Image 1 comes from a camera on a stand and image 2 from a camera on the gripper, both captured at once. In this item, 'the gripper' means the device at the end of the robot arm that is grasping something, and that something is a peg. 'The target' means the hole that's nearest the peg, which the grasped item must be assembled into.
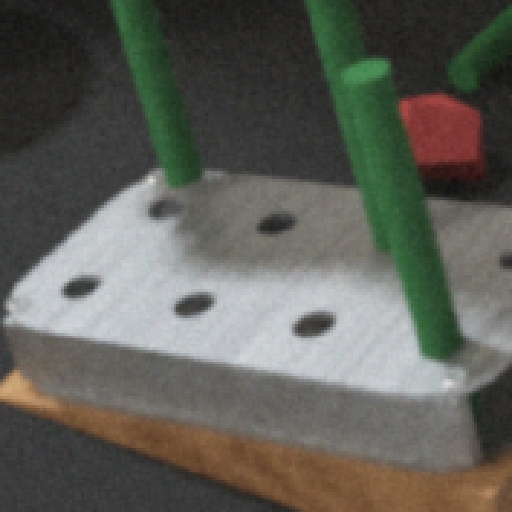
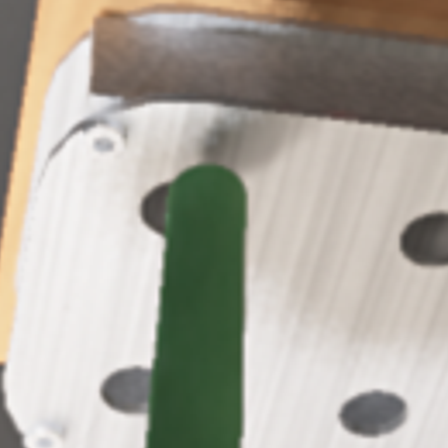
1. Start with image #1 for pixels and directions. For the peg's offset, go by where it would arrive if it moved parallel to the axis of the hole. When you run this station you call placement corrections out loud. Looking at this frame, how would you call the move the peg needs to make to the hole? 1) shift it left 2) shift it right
1
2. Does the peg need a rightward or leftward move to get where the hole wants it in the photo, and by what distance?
Leftward, 5 mm
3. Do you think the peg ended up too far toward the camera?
No
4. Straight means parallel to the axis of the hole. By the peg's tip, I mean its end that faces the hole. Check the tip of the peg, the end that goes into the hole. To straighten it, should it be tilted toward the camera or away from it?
Away from it
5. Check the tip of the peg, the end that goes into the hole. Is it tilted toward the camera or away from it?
Toward the camera
